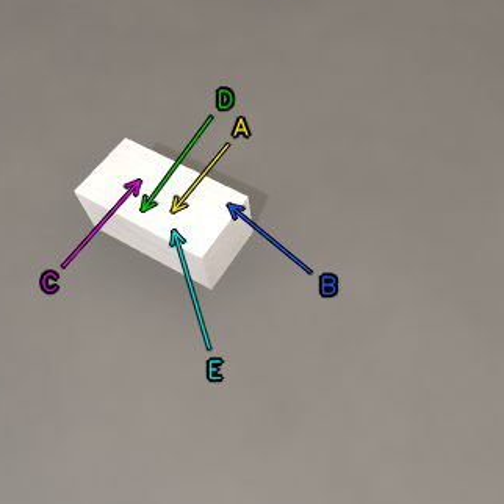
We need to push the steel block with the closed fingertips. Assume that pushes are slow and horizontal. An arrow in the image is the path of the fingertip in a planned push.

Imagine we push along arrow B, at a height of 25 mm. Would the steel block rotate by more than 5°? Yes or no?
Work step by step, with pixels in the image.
The push goes from [310, 272] to [229, 205].
In the image, it goes mostly left.
The center of mass is at [167, 212]. Projected to the push's height, it's at [163, 200].
The push's line passes above the center of mass.
Pushing left, above the center of mass, turns it counterclockwise.
Answer: Yes
